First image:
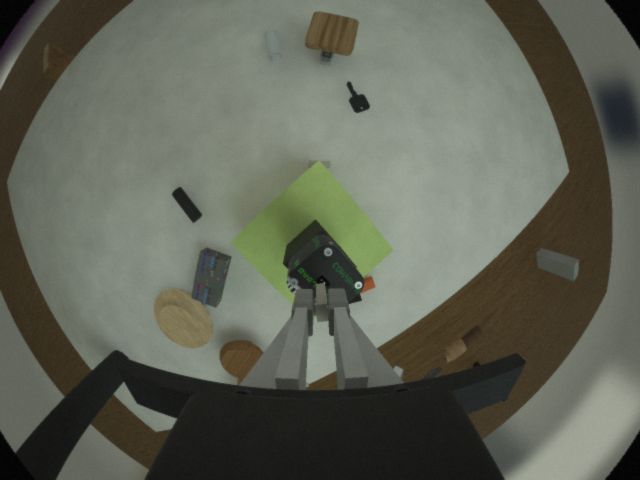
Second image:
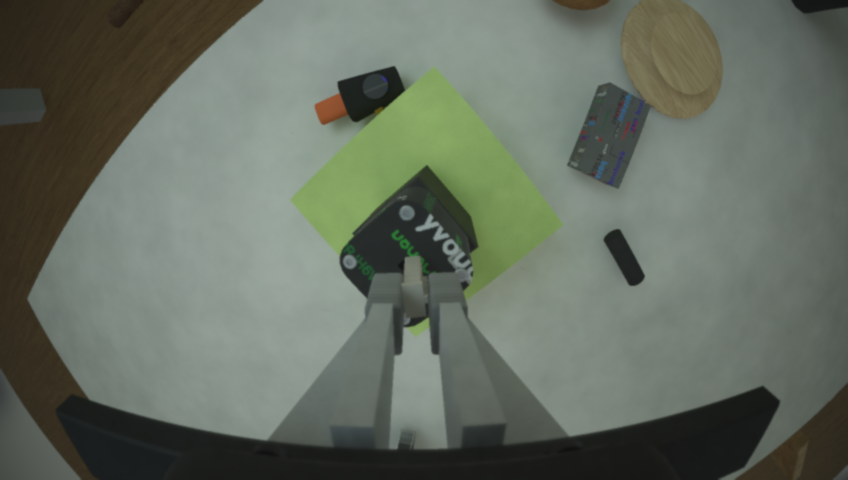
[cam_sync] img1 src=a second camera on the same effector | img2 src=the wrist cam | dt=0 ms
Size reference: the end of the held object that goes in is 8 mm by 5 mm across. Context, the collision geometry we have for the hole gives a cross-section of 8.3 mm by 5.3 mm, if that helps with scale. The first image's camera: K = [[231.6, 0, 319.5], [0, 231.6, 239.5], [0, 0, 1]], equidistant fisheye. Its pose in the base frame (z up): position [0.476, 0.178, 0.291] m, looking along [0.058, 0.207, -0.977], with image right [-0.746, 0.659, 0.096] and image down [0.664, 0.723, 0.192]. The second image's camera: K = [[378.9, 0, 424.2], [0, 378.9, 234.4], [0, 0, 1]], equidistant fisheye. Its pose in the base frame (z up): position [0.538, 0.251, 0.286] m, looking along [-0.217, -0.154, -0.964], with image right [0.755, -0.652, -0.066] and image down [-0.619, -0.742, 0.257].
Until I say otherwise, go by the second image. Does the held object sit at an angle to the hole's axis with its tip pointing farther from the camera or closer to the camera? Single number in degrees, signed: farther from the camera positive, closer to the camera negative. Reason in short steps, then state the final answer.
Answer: If it were straight, the held object would be seen about 21° from end-on
It's seen about 19° from end-on
Its rear end leans 21 - 19 = 2° closer to the camera, so its tip points farther from the camera
Final answer: 2
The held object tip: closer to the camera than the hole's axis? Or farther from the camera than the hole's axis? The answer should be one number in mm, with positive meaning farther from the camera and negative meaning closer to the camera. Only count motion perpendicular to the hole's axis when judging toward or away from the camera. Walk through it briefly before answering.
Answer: The second image: tip at (414, 267), hole at (410, 269)
The first image: tip at (321, 289), hole at (323, 282)
Let g be the gap along the axis, d the offset away from the second image's camera, and s the offset to the right in the second image
s ≈ 0.9 mm
In the second image it looks -0.9 mm out along the axis: 0.36 g + 0.93 d - 0.01 s = -0.9
In the first image it looks 3.8 mm out along the axis: 0.38 g - 0.8 d - 0.47 s = 3.8
Solving: g = 5.0 mm, d = -2.9 mm
Final answer: -2.9
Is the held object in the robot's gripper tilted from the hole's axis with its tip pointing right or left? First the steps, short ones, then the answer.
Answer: Tip at (414, 267)
20 mm back along its center line: (414, 291)
If it were straight, that would be at (407, 292)
The difference has a component of 6.0 px right
At about 3.6 px/mm, that's 6.0 / 3.6 = 1.7 mm
Its rear end leans asin(1.7 / 20) = 5° that way, so its tip points left
Final answer: Left
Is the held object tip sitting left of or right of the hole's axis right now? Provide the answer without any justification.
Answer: Right
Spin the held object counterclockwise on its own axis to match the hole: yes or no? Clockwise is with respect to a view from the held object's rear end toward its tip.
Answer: Yes
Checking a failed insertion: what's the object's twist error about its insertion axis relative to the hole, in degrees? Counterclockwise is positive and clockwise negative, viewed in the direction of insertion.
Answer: -34°
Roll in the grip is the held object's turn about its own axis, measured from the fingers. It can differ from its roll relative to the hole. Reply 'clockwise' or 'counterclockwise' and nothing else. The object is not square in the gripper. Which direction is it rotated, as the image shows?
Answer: counterclockwise
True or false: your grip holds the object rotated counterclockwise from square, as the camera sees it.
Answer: True
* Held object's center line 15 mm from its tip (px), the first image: (321, 301)
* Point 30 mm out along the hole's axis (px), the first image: (330, 305)
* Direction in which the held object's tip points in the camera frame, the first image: [-0.01, -0.21, 0.98]
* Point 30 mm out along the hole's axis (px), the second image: (399, 307)
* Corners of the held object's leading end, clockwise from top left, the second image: (404, 257), (420, 255), (423, 278), (408, 279)
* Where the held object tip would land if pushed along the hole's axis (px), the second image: (415, 262)
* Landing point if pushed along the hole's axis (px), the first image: (320, 286)
